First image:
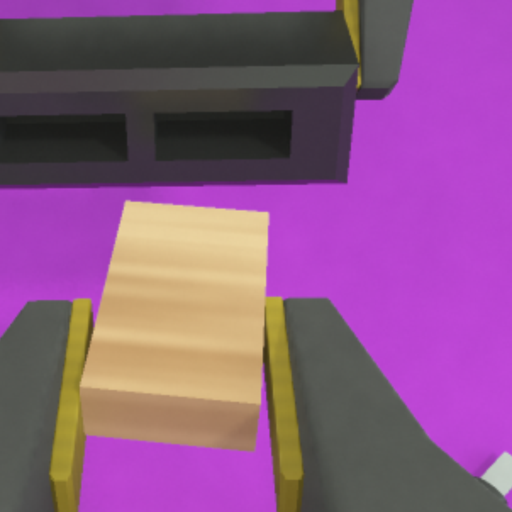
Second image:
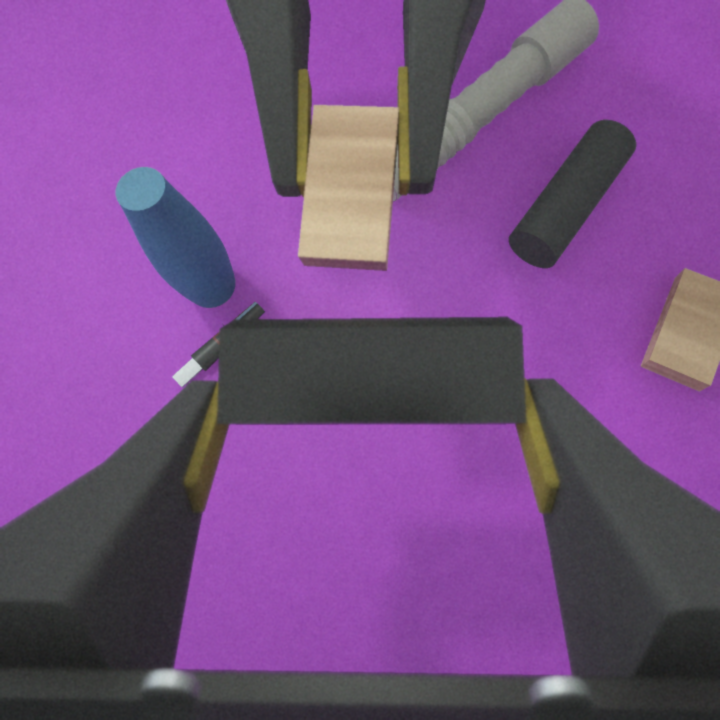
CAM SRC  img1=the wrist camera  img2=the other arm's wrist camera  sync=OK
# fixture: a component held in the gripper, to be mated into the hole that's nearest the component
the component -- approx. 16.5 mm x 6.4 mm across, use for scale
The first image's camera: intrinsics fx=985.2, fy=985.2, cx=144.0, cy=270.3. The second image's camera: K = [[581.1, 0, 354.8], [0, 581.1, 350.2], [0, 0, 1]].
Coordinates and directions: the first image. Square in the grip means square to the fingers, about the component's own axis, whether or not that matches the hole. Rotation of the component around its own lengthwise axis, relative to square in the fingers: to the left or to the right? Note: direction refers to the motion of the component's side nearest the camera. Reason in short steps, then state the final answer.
Across its leading end, its midline runs from (125, 223) to (266, 235)
Square in the fingers, that would run from (125, 226) to (266, 232)
So it's rolled about 3° to the right
Answer: Right
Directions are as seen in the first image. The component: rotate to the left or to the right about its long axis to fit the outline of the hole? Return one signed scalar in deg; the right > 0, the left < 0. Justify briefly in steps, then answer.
Across its leading end, its midline runs from (125, 223) to (266, 235)
Matched to the hole, that would run from (125, 226) to (266, 232)
So it's rolled about 3° to the right
Answer: -3
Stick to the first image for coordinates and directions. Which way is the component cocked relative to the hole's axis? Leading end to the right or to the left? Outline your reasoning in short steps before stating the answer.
Leading end at (195, 229)
30 mm back along its center line: (169, 416)
If it were straight, that would be at (198, 417)
The difference has a component of 29.3 px to the left
At about 10.78 px/mm, that's 29.3 / 10.78 = 2.7 mm
Its rear end leans asin(2.7 / 30) = 5° that way, so its leading end points to the right
Answer: Right
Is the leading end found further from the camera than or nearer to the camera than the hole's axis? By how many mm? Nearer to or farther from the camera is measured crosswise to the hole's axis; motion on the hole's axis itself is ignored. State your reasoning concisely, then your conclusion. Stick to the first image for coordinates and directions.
The first image: leading end at (195, 229), hole at (222, 136)
The second image: leading end at (343, 263), hole at (322, 325)
Let g be the gap along the axis, d the offset away from the first image's camera, and s the offset to the right in the first image
s ≈ -3.7 mm
In the first image it looks 10.5 mm out along the axis: 0.5 g + 0.86 d + 0.03 s = 10.5
In the second image it looks 11.8 mm out along the axis: 0.98 g - 0.18 d - 0.01 s = 11.8
Solving: g = 12.9 mm, d = 4.8 mm
Answer: Further, 4.8 mm
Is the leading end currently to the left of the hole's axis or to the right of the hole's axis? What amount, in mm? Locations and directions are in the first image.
Left, 3.7 mm
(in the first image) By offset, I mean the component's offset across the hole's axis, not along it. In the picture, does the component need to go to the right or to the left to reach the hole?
It needs to go to the right.
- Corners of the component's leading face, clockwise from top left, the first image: (125, 200), (268, 212), (263, 257), (125, 245)
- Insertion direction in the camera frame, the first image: [0.03, -0.61, 0.79]
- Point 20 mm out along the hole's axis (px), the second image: (322, 218)
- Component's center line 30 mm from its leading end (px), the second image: (357, 117)
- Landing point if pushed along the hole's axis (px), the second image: (343, 330)
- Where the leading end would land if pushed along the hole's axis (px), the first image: (194, 170)
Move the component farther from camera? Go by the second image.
No
